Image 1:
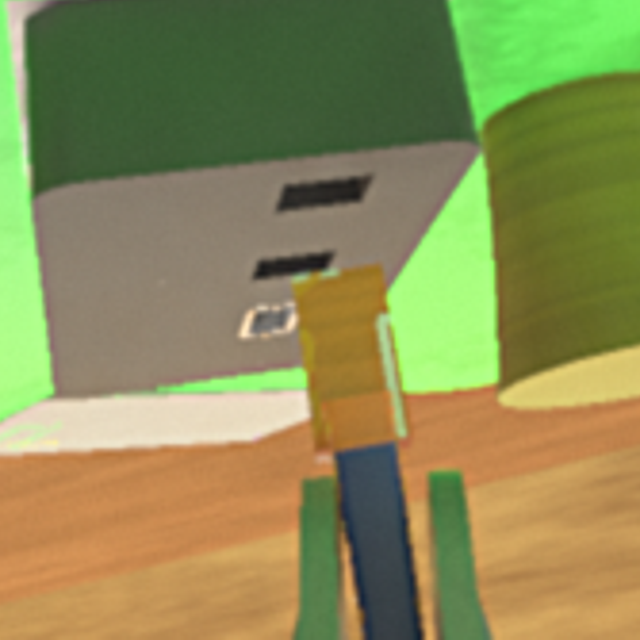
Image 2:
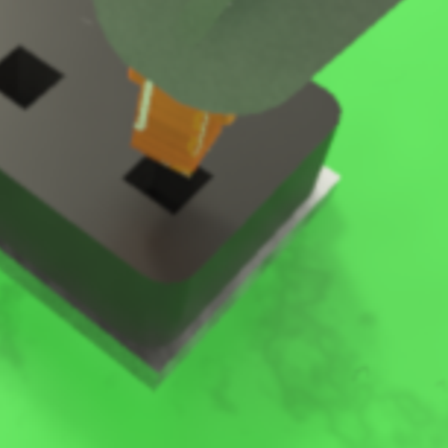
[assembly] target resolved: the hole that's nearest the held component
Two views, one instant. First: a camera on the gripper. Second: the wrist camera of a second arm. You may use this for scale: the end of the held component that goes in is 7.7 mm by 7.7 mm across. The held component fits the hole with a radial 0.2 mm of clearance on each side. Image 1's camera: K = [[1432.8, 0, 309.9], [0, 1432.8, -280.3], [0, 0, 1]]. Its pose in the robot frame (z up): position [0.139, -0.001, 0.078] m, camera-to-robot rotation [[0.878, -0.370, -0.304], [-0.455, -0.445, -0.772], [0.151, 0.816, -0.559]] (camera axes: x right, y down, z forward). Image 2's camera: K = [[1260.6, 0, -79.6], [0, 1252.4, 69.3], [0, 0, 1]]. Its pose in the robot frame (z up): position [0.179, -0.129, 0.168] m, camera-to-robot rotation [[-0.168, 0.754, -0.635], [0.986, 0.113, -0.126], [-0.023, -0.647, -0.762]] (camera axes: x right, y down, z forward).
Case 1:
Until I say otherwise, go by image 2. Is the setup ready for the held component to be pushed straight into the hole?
Not yet. Roll the held component 9.0 degrees clockwise, as seen from its rear end. Then slide it straight in.
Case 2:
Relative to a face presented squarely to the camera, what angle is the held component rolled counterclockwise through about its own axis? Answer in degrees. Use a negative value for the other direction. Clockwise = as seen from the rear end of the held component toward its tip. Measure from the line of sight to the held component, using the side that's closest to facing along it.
-18.3
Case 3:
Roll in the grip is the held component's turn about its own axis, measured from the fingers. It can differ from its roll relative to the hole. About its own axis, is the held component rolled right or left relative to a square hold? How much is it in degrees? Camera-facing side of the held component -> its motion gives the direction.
0.9 degrees left
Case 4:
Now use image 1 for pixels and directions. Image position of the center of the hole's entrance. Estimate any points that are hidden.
(323, 193)
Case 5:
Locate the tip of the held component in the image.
(337, 280)
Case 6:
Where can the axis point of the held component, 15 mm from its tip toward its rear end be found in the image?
(367, 475)
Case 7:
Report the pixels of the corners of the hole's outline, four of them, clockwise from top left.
(283, 184), (375, 174), (361, 202), (274, 213)
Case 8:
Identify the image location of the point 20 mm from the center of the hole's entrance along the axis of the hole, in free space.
(362, 442)
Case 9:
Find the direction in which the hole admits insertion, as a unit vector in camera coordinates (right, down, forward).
[-0.15, -0.82, 0.56]
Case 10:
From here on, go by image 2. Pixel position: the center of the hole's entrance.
(167, 177)
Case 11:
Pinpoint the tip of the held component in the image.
(175, 140)
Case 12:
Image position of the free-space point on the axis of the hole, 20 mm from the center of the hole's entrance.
(190, 72)
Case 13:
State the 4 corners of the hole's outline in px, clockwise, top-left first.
(120, 178), (161, 140), (214, 176), (174, 216)
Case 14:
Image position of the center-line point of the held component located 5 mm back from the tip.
(180, 114)
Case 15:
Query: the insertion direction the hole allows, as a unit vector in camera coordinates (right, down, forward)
[0.02, 0.65, 0.76]
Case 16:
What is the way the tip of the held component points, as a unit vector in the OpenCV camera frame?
[0.02, 0.65, 0.76]
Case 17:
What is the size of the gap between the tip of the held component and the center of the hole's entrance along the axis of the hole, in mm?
7.4
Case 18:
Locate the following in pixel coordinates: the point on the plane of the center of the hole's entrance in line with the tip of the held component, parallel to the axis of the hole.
(167, 177)
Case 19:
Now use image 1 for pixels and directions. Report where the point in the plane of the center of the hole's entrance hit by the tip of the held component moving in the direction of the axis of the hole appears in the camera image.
(323, 194)
